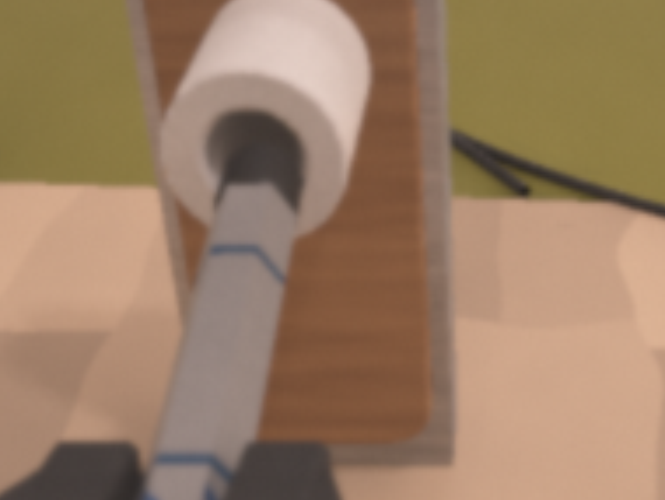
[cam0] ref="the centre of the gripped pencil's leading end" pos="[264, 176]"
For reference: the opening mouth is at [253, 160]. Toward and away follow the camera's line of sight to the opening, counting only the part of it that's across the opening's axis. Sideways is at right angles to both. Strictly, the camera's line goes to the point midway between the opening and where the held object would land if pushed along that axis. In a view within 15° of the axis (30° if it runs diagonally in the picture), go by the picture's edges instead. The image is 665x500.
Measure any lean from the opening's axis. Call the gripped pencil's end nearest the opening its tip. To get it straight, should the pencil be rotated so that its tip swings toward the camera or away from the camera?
Away from the camera
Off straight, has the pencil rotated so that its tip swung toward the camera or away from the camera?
Toward the camera
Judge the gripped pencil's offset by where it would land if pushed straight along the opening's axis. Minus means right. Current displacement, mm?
-1.7 mm
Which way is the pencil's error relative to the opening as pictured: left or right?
Right
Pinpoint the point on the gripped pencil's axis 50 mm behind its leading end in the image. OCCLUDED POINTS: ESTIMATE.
[198, 461]
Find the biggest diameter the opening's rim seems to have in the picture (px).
103 px
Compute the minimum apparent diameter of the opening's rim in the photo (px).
89 px
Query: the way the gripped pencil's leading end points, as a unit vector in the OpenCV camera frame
[-0.02, -0.69, 0.72]
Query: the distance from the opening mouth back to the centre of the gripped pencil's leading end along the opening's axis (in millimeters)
3.1 mm
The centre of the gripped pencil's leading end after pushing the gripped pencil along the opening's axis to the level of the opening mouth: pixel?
[267, 164]
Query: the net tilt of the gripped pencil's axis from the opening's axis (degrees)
5.4°
